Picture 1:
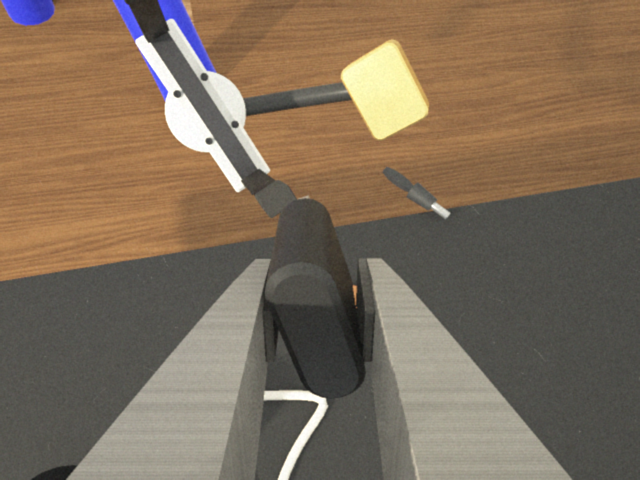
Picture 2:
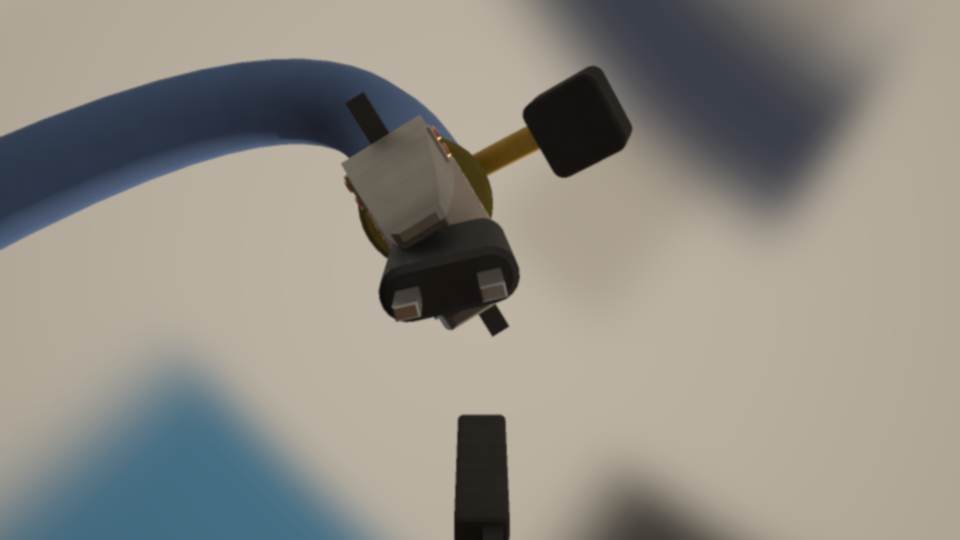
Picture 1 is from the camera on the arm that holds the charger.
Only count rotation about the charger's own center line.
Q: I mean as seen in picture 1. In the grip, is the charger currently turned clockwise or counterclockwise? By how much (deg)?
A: Counterclockwise, 18 degrees
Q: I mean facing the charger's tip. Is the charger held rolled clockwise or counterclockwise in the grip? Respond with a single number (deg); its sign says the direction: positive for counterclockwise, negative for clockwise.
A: -18
